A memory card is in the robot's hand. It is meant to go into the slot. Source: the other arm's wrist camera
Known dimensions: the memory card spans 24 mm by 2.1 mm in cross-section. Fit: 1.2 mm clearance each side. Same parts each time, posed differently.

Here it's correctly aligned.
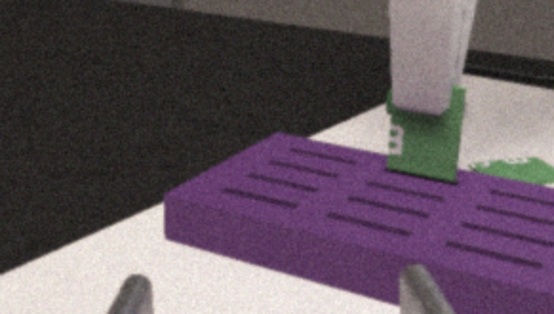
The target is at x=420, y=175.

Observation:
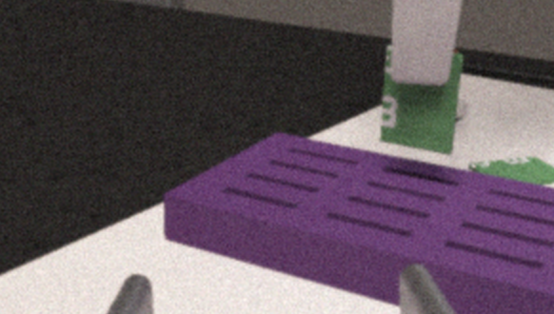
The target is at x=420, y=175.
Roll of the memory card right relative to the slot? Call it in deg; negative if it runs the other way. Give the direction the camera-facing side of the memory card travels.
0.0
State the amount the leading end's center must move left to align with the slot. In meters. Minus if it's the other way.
-0.003
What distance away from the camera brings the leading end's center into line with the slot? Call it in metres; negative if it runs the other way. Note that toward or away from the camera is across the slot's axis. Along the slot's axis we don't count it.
+0.009
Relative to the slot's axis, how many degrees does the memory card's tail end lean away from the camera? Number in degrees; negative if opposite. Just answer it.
0.0
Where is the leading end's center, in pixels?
x=415, y=147
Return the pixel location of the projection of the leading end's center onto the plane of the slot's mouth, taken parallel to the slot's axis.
x=412, y=184

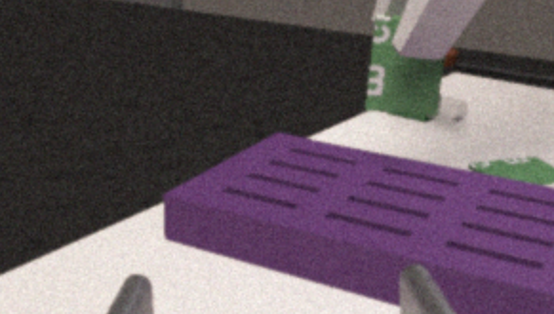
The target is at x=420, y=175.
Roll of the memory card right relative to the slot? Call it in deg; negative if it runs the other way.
+29.2
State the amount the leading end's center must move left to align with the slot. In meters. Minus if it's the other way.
-0.009
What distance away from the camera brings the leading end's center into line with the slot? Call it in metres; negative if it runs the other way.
-0.004
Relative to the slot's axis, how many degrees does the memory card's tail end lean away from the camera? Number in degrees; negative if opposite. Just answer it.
-0.5
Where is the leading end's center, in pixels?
x=400, y=112
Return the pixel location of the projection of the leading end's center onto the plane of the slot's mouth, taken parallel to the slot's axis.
x=395, y=169

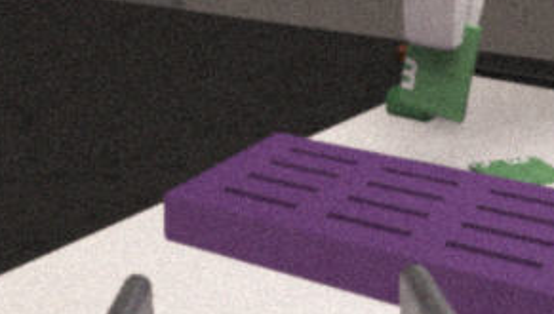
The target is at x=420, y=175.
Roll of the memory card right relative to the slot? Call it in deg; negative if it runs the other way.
-11.8
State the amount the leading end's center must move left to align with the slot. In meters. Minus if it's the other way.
+0.001
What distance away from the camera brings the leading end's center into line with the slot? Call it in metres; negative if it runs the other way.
-0.003
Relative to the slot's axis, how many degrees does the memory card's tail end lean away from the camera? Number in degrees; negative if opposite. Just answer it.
-5.1
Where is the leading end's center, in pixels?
x=430, y=111
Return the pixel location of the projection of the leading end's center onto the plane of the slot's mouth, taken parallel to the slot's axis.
x=424, y=172

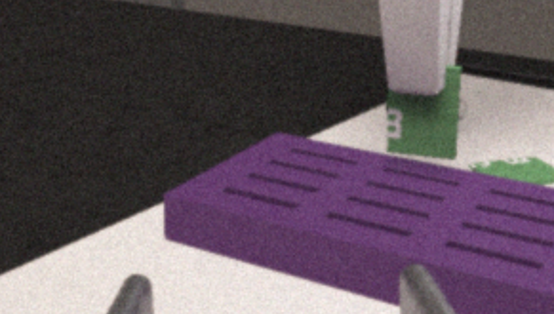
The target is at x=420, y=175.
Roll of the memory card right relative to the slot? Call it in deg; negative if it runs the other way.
+4.9
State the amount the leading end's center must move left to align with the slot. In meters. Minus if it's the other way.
-0.001
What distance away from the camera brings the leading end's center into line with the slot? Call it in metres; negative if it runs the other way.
-0.008
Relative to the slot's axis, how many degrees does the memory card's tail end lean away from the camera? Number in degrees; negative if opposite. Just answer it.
+0.8
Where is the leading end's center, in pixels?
x=421, y=155
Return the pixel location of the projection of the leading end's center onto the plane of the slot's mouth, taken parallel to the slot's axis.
x=419, y=168

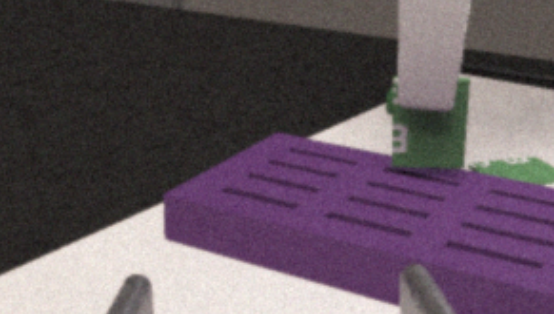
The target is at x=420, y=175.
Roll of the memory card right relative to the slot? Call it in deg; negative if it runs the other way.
+20.4
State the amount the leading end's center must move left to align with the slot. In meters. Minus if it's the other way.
+0.002
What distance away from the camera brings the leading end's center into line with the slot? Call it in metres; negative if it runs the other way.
0.000
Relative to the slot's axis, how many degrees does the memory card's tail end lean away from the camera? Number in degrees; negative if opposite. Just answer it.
-8.1
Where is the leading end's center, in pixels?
x=427, y=166
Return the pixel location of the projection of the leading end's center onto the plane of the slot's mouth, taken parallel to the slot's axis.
x=426, y=176

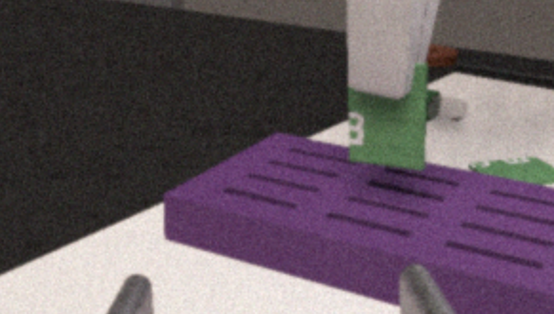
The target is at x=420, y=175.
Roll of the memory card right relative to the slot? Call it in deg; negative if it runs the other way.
0.0
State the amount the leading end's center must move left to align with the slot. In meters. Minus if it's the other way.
-0.011
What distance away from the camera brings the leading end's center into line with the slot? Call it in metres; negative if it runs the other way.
+0.027
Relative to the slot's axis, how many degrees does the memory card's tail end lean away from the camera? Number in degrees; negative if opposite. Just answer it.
+1.5
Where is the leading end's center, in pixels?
x=386, y=164
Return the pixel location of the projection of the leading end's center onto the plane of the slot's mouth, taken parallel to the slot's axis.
x=383, y=202

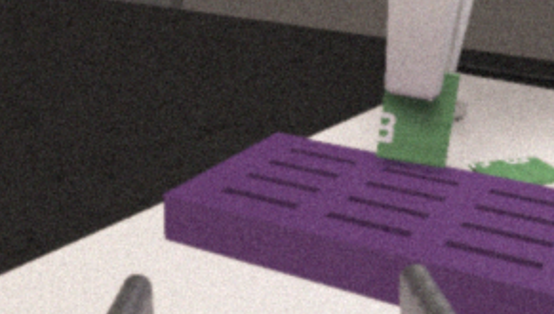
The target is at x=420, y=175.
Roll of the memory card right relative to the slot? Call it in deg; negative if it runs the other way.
+12.4
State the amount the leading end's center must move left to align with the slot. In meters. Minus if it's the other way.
-0.004
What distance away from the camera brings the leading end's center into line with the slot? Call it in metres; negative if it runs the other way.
-0.005
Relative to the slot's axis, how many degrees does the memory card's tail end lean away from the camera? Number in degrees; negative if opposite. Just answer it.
+8.6
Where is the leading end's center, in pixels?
x=410, y=161
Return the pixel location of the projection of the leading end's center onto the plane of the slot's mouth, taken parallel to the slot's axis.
x=409, y=169
